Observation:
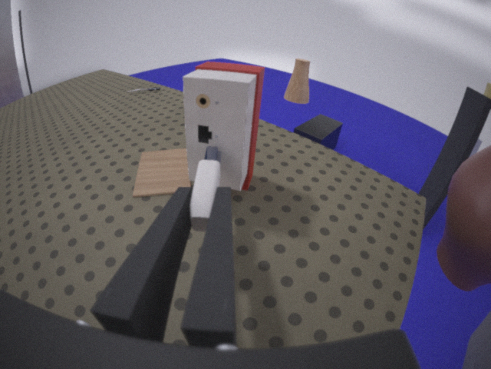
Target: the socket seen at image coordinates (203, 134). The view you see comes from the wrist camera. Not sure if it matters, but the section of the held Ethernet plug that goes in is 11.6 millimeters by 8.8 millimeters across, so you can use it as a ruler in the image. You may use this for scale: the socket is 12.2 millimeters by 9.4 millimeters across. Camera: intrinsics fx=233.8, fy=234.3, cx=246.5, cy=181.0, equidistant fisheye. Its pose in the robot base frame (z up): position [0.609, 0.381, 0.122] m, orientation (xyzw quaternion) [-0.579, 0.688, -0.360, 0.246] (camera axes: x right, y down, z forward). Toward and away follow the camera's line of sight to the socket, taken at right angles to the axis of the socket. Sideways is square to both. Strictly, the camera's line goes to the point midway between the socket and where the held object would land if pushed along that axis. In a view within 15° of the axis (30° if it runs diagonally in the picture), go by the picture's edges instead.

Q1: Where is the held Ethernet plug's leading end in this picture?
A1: (212, 153)
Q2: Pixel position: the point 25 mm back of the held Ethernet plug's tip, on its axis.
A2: (207, 182)
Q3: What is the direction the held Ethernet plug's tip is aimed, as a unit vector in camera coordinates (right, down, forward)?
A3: [-0.01, -0.71, 0.70]
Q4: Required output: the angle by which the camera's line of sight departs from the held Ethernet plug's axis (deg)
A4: 39
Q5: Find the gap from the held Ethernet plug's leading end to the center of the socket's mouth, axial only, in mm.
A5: 3.7
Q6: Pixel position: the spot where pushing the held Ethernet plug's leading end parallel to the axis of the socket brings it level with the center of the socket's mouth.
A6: (214, 150)
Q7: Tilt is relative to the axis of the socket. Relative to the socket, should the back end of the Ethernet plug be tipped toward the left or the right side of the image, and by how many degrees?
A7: Toward the left side, 15 degrees
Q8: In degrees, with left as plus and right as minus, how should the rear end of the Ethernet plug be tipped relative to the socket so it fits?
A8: +15°
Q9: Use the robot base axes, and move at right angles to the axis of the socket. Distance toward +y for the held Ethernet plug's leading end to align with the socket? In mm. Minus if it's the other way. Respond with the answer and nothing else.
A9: 6.6
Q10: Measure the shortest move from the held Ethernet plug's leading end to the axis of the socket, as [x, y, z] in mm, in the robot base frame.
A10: [3.0, 6.6, 10.4]
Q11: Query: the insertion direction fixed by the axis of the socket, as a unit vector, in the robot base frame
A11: [0.91, -0.41, 0.00]
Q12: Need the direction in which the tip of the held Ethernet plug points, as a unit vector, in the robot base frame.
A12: [0.97, -0.19, 0.12]
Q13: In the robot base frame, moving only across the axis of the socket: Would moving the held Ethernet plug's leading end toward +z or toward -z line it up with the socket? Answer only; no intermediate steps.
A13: +z
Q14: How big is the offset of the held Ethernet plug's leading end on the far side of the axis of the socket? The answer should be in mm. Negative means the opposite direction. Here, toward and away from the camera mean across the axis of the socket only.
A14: 4.9
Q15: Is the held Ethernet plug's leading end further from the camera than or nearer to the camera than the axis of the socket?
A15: further
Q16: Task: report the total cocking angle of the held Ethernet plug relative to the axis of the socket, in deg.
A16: 15
